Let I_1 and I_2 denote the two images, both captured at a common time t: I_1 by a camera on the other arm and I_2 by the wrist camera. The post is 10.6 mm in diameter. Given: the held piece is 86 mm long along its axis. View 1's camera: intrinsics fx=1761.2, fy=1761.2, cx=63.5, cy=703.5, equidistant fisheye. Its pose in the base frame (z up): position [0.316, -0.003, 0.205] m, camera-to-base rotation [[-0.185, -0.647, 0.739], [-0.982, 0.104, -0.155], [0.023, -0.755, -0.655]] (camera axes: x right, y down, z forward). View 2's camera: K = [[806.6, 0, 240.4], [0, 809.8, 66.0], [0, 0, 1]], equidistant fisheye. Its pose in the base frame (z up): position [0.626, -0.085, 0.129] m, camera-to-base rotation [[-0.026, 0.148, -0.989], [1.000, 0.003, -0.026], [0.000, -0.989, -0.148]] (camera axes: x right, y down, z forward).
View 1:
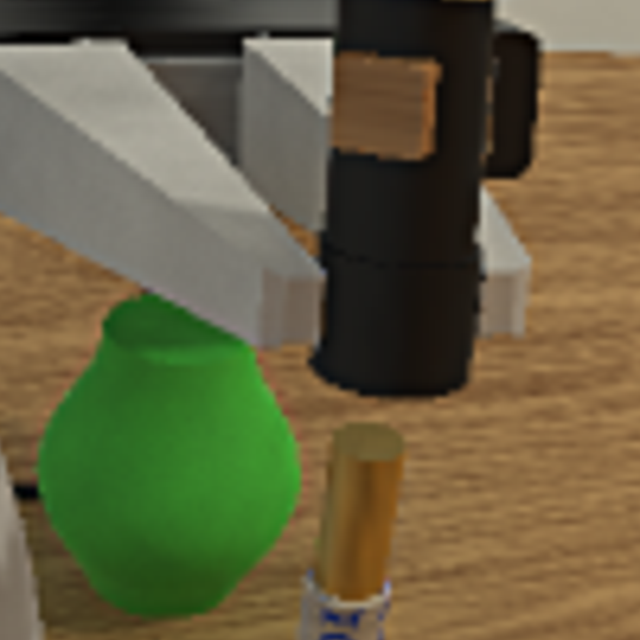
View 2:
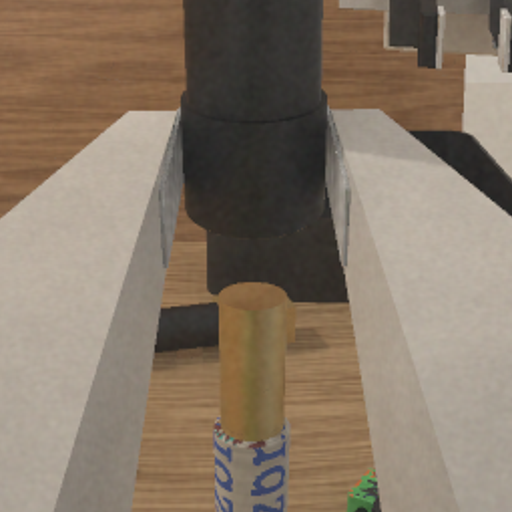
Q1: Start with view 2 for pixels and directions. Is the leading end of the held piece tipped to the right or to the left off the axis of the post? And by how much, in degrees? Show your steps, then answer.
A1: Leading end at [254, 205]
30 mm back along its center line: [253, 16]
If it were straight, that would be at [255, 11]
The difference has a component of 2.1 px to the left
At about 6.85 px/mm, that's 2.1 / 6.85 = 0.3 mm
Its back end leans asin(0.3 / 30) = 1° that way, so its leading end points to the right
Final answer: 1° right

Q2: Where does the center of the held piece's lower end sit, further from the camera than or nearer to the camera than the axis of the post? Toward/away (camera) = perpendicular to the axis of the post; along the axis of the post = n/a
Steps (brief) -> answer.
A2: View 2: leading end at [254, 205], post at [252, 295]
View 1: leading end at [389, 370], post at [369, 441]
Let g be the gap along the axis, d the offset away from view 2's camera, and s the offset to the right in view 2
s ≈ 0.2 mm
In view 2 it looks 14.0 mm out along the axis: 0.91 g + 0.42 d = 14.0
In view 1 it looks 9.8 mm out along the axis: 0.85 g - 0.48 d - 0.21 s = 9.8
Solving: g = 13.7 mm, d = 3.7 mm
Final answer: further

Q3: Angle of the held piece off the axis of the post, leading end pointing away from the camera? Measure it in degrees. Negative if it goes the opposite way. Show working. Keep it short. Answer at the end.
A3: If it were straight, the held piece would be seen about 72° from end-on
It's seen about 63° from end-on
Its back end leans 72 - 63 = 9° nearer to the camera, so its leading end points further from the camera
Final answer: +9
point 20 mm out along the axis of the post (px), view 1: [387, 315]
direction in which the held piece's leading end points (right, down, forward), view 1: [0.00, 0.85, 0.53]
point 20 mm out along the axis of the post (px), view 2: [253, 173]
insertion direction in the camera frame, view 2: [0.00, 0.99, 0.15]
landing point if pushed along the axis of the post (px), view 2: [254, 285]
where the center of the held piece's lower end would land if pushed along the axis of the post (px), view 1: [376, 456]

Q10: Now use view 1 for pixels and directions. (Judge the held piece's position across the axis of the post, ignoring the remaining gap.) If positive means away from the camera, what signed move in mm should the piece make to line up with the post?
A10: +3.6 mm
